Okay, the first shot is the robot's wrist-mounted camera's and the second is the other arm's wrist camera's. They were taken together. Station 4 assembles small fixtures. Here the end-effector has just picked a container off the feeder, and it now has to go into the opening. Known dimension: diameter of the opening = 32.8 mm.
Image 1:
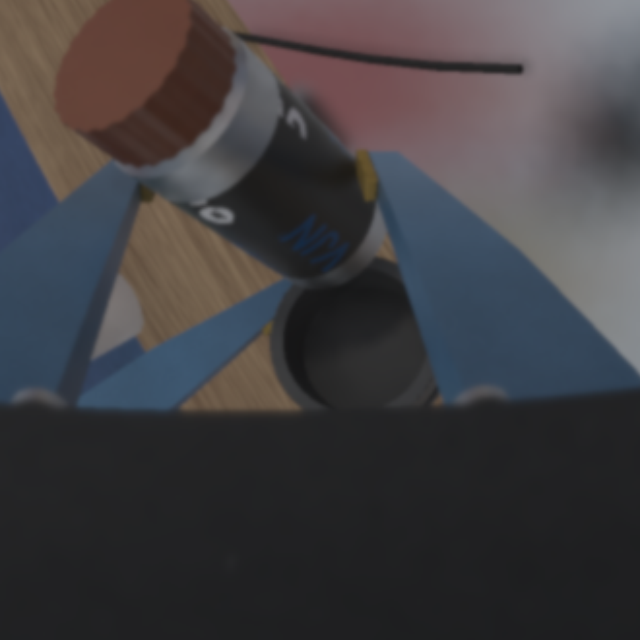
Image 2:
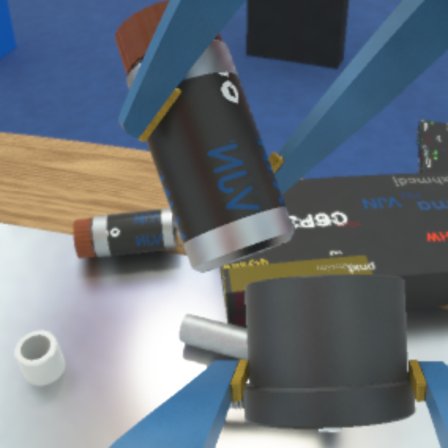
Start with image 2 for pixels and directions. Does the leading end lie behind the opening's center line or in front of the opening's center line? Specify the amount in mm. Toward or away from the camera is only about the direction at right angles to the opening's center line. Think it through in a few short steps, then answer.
Leading end at x=245, y=256, opening at x=324, y=282
Gap along the axis ≈ 8.9 mm
Pushed straight in, it lands at x=246, y=290
Its miss has a component of 4.2 px away from the viewer
Scale that way ≈ 0.34 px/mm
Offset = 4.2 / 0.34 = 12.4 mm
Answer: 12.4 mm behind
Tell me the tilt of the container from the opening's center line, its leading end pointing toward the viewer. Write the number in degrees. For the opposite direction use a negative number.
-8
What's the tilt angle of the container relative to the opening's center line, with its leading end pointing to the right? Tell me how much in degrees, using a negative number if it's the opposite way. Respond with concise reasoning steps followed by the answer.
Leading end at x=245, y=256
50 mm back along its center line: x=184, y=86
If it were straight, that would be at x=241, y=83
The difference has a component of 54.5 px to the left
At about 3.61 px/mm, that's 54.5 / 3.61 = 15.1 mm
Its rear end leans asin(15.1 / 50) = 18° that way, so its leading end points to the right
Answer: +18
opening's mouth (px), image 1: x=354, y=338
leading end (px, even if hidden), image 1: x=331, y=228
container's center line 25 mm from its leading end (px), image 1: x=272, y=180
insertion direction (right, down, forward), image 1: [0.26, 0.36, 0.90]
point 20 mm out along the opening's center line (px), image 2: x=321, y=203
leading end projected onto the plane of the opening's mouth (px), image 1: x=338, y=239
